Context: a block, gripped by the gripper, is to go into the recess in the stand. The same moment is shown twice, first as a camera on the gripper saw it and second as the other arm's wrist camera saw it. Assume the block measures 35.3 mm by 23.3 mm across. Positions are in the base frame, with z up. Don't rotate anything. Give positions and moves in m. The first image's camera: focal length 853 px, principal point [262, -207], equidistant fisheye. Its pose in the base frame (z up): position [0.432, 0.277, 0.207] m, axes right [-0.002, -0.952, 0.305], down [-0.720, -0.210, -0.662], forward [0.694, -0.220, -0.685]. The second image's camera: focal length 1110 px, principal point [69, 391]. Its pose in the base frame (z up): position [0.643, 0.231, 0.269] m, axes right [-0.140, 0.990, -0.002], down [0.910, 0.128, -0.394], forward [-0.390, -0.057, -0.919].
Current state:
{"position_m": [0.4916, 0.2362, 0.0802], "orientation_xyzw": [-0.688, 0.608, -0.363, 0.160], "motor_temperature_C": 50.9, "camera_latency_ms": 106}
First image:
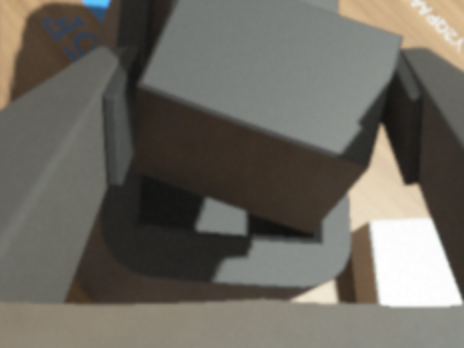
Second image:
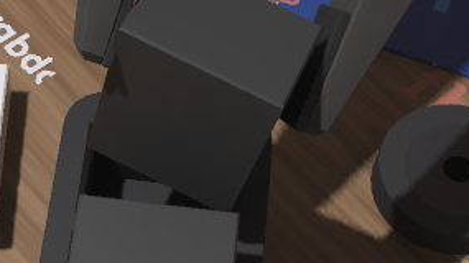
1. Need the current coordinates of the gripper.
[0.4916, 0.2362, 0.0802]

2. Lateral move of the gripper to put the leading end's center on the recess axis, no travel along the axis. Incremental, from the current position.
[-0.0009, -0.0022, 0.0000]
